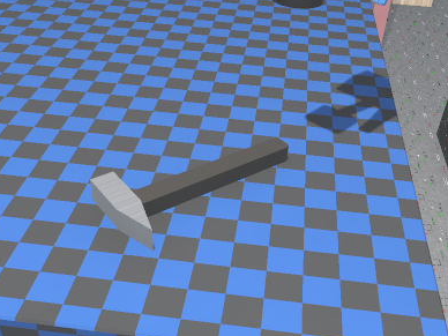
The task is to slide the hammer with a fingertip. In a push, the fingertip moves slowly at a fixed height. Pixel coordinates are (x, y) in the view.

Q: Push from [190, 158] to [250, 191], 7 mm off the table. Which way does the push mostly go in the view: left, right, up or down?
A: right

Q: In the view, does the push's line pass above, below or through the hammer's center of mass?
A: Above it

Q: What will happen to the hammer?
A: It slides, and turns clockwise by about 25° (seen from above).
